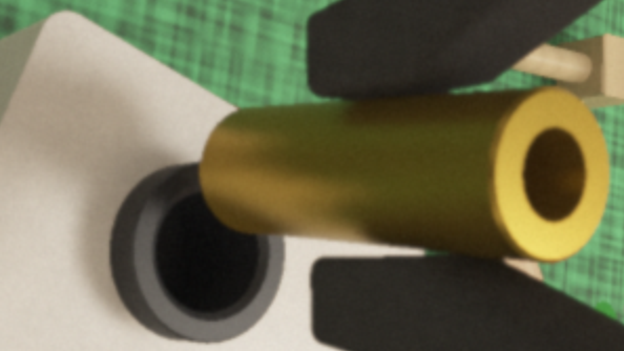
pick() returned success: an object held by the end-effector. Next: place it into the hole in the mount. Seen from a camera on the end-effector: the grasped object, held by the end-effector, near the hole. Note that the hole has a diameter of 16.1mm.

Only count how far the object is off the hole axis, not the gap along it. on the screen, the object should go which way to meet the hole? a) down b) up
a
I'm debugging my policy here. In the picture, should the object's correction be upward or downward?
Downward
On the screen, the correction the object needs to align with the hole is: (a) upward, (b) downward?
(b) downward
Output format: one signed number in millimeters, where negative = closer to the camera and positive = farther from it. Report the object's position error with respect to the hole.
0.9
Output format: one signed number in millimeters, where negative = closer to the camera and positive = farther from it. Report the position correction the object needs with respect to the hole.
-0.9
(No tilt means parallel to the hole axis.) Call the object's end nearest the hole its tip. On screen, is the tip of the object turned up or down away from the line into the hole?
up
